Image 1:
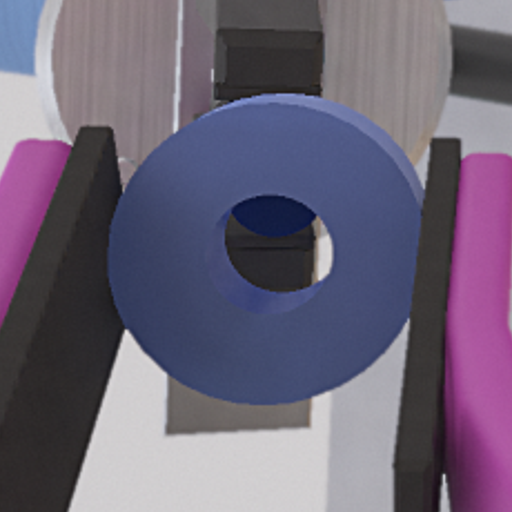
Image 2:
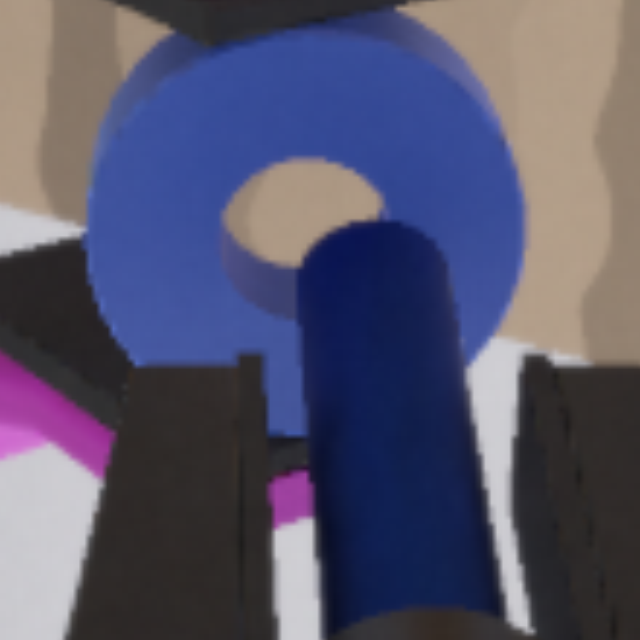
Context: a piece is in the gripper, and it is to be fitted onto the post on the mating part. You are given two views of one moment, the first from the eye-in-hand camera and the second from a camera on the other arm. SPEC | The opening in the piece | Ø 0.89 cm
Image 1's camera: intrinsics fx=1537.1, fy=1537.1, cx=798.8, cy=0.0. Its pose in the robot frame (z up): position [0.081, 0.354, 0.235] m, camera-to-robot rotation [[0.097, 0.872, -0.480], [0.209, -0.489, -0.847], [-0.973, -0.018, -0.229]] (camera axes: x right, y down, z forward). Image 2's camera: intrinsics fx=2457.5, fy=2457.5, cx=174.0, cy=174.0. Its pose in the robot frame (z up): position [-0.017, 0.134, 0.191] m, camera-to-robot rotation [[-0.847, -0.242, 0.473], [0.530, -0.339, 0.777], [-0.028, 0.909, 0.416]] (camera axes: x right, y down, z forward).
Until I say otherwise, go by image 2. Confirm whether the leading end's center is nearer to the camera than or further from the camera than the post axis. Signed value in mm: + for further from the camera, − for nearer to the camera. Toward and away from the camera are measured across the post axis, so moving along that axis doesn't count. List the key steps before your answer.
Leading end at (305, 241), post at (372, 284)
Gap along the axis ≈ 3.1 mm
Pushed straight on, it lands at (308, 275)
Its miss has a component of 15.7 px nearer to the camera
Scale that way ≈ 16.6 px/mm
Offset = 15.7 / 16.6 = 0.9 mm
Answer: -0.9
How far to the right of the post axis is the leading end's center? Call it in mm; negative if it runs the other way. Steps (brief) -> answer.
Leading end at (305, 241), post at (372, 284)
Gap along the axis ≈ 3.1 mm
Pushed straight on, it lands at (308, 275)
Its miss has a component of 62.8 px to the left
Scale that way ≈ 20.06 px/mm
Offset = 62.8 / 20.06 = 3.1 mm
Answer: -3.1
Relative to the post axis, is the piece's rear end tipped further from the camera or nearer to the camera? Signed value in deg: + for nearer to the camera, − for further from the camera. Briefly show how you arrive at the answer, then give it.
Leading end at (305, 241)
10 mm back along its center line: (297, 170)
If it were straight, that would be at (297, 141)
The difference has a component of 27.5 px further from the camera
At about 15.68 px/mm, that's 27.5 / 15.68 = 1.8 mm
Its rear end leans asin(1.8 / 10) = 10° that way, so its leading end points nearer to the camera
Answer: -10
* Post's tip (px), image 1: (277, 188)
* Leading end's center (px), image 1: (284, 236)
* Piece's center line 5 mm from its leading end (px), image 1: (273, 249)
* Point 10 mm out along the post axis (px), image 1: (280, 211)
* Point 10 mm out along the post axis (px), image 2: (359, 179)
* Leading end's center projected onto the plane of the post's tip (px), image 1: (283, 228)
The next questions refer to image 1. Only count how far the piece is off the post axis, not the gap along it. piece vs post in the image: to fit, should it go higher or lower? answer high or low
high
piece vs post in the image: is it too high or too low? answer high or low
low
